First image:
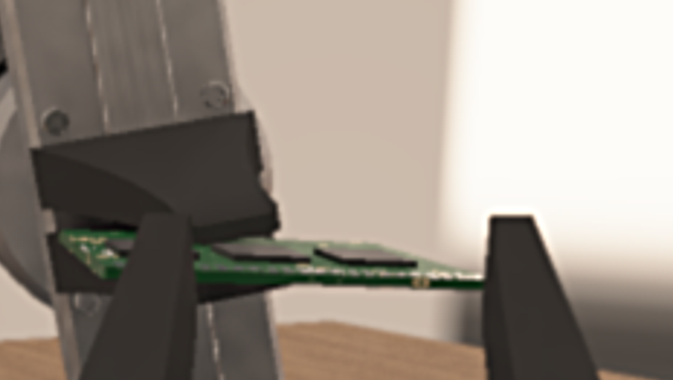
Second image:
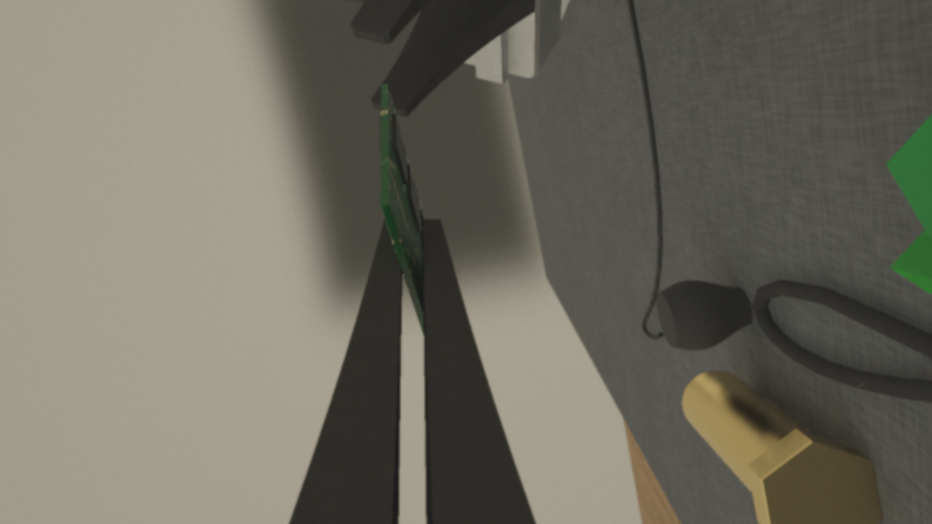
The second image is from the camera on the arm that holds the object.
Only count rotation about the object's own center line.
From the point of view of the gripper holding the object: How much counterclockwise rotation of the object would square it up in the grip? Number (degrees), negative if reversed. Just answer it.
-13
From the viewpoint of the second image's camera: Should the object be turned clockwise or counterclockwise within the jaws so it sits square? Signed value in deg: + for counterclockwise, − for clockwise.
-13
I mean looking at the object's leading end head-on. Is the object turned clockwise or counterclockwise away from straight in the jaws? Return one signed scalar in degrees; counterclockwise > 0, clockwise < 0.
-13
